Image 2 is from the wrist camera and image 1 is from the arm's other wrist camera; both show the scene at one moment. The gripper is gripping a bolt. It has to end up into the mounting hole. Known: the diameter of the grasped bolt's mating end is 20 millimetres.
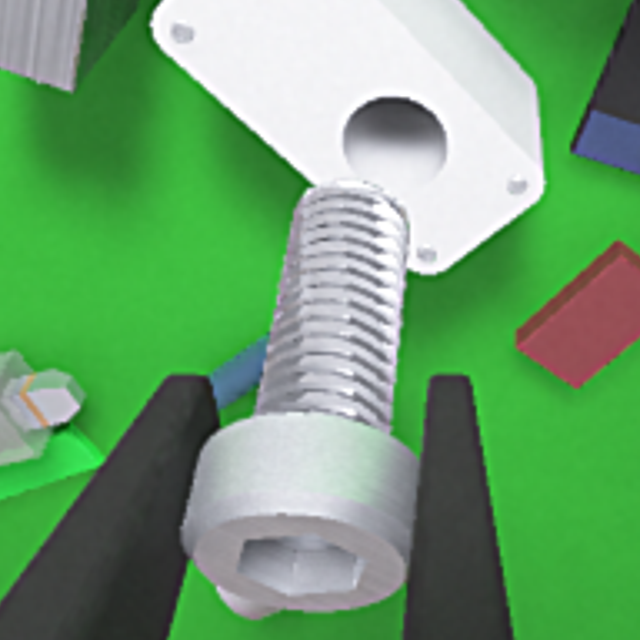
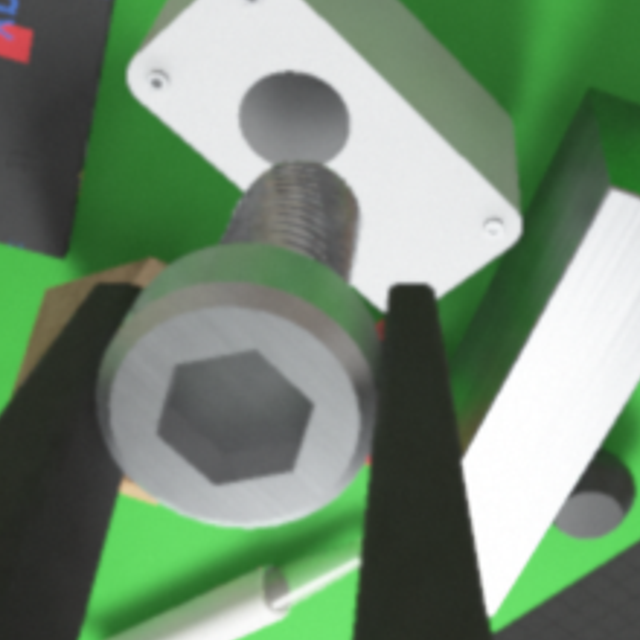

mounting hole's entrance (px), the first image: (395, 145)
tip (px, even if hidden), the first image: (353, 219)
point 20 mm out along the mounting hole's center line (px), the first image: (386, 198)
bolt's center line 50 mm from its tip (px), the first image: (314, 475)
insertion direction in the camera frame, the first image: [0.00, -0.61, 0.79]
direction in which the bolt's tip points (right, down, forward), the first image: [0.02, -0.76, 0.65]
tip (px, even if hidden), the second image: (302, 215)
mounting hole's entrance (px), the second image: (294, 121)
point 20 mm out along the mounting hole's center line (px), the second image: (279, 177)
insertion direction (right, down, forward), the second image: [0.00, -0.54, 0.84]
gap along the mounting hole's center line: 29 mm
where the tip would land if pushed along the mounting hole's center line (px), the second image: (320, 129)
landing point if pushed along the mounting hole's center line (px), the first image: (370, 138)
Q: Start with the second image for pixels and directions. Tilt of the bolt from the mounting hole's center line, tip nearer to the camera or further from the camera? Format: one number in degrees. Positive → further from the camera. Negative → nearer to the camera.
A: 12
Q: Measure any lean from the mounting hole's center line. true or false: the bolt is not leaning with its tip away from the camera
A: false
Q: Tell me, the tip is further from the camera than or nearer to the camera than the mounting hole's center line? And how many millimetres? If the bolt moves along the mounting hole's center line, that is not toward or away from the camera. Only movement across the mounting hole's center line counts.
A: 0 mm
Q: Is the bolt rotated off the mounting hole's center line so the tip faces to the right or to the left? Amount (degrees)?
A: right, 2 degrees
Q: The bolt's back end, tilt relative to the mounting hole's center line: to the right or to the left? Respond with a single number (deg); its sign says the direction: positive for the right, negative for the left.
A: -2
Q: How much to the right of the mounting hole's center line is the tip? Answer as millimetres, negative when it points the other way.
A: 5
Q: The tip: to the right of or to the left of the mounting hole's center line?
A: right
